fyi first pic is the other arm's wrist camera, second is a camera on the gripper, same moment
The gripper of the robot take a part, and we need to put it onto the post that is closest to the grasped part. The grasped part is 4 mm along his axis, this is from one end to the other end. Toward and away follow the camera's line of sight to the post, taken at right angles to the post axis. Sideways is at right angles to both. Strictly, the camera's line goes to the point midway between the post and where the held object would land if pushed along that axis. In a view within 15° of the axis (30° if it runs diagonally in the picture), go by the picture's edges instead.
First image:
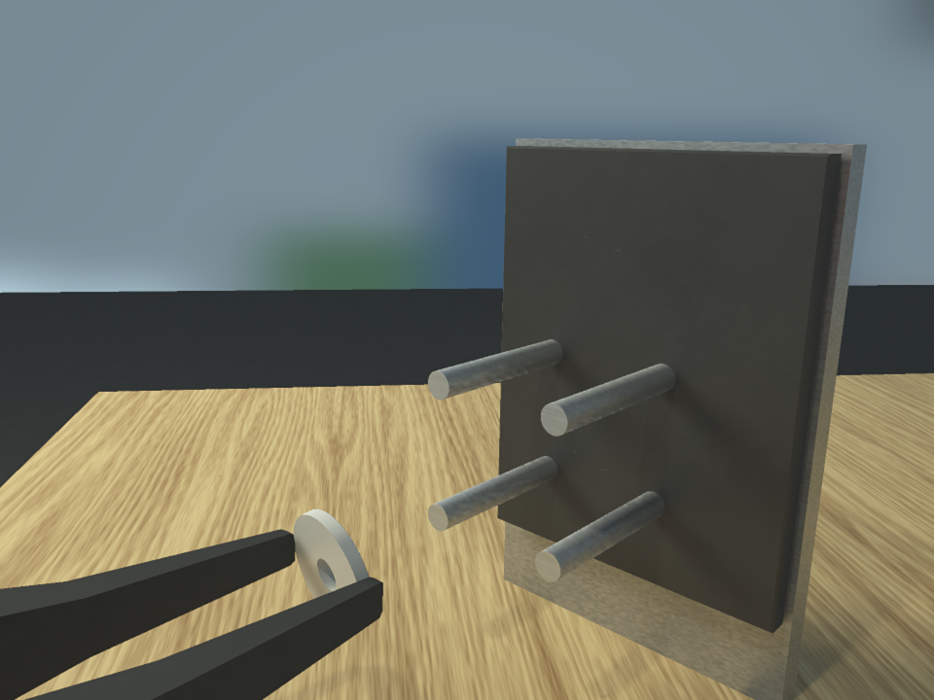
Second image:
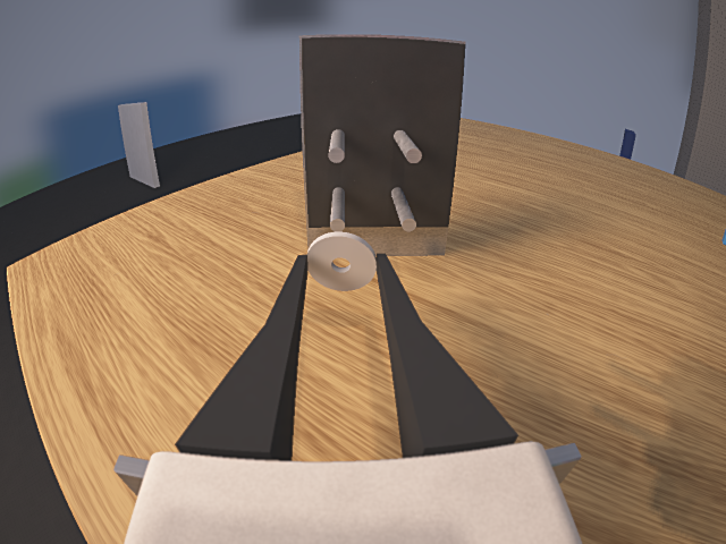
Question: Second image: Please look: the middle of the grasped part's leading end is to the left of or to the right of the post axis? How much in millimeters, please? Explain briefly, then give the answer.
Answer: Leading end at (341, 260), post at (337, 225)
Gap along the axis ≈ 42.9 mm
Pushed straight on, it lands at (342, 225)
Its miss has a component of 4.5 px to the right
Scale that way ≈ 1.61 px/mm
Offset = 4.5 / 1.61 = 2.8 mm
Answer: 2.8 mm right
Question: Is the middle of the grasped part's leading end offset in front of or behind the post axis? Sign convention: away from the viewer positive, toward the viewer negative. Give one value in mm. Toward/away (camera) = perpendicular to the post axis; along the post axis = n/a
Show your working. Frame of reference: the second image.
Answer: The second image: leading end at (341, 260), post at (337, 225)
The first image: leading end at (338, 568), post at (437, 517)
Let g be the gap along the axis, d the offset away from the second image's camera, and s the offset to the right in the second image
s ≈ 2.8 mm
In the second image it looks 18.0 mm out along the axis: 0.43 g + 0.9 d - 0.01 s = 18.0
In the first image it looks 31.5 mm out along the axis: 0.77 g + 0.38 d - 0.51 s = 31.5
Solving: g = 43.0 mm, d = -0.5 mm
Answer: -0.5
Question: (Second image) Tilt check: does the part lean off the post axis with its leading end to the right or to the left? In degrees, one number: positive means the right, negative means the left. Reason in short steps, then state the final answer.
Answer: Leading end at (341, 260)
10 mm back along its center line: (339, 272)
If it were straight, that would be at (341, 270)
The difference has a component of 2.3 px to the left
At about 2.01 px/mm, that's 2.3 / 2.01 = 1.1 mm
Its tail end leans asin(1.1 / 10) = 6° that way, so its leading end points to the right
Answer: 6
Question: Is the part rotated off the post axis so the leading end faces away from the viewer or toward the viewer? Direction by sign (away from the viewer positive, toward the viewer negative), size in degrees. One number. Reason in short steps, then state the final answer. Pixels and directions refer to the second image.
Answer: If it were straight, the part would be seen about 31° from end-on
It's seen about 40° from end-on
Its tail end leans 40 - 31 = 9° away from the viewer, so its leading end points toward the viewer
Answer: -9
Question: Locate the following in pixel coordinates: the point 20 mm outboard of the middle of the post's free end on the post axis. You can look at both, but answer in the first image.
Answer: (391, 538)
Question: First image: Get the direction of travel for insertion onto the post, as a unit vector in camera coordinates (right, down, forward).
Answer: [0.68, -0.18, 0.71]
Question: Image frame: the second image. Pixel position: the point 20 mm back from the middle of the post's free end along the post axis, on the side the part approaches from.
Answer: (337, 240)
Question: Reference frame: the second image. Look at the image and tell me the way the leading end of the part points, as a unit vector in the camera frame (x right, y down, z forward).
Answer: [0.08, -0.64, 0.76]
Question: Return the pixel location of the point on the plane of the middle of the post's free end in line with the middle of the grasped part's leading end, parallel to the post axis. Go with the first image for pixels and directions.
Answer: (443, 520)
